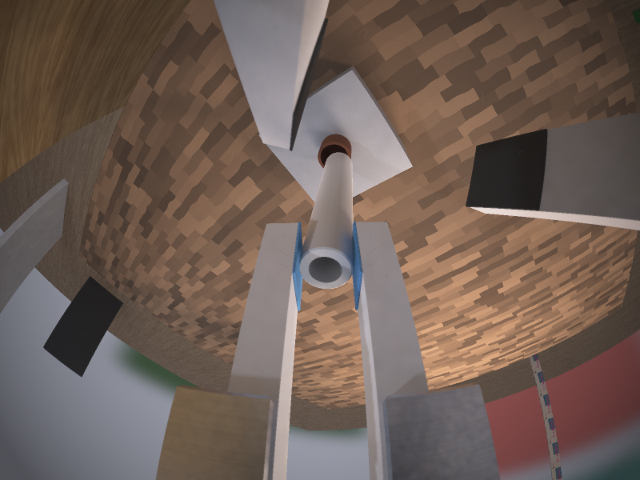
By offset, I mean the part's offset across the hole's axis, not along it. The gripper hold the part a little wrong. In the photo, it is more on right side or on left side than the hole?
Right side
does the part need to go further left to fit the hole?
yes
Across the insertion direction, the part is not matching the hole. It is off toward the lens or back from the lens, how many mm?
Back from the lens, 3.7 mm.
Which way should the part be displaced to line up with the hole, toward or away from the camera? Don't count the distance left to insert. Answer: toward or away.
toward
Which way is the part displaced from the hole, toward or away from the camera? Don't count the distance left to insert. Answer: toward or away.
away
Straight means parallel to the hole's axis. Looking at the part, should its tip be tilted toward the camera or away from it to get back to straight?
toward
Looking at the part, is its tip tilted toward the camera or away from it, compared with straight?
away
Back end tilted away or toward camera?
toward
